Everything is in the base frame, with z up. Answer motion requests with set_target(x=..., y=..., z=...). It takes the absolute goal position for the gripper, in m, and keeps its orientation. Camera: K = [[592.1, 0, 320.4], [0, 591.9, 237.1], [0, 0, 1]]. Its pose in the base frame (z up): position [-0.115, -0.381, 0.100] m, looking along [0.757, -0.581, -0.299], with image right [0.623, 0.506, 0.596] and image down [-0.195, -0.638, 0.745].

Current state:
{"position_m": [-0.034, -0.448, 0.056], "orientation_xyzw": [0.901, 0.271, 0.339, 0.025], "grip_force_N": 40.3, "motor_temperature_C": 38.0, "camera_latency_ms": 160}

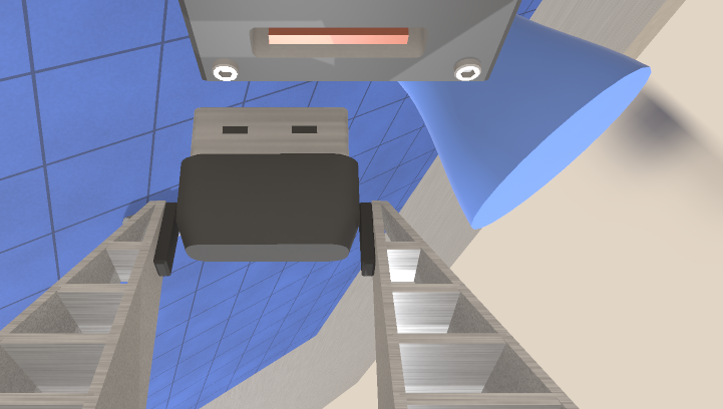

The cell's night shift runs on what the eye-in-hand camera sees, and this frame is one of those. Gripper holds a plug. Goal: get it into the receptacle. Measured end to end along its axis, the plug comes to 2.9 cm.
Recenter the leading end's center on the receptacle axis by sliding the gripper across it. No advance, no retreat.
set_target(x=-0.038, y=-0.427, z=0.064)
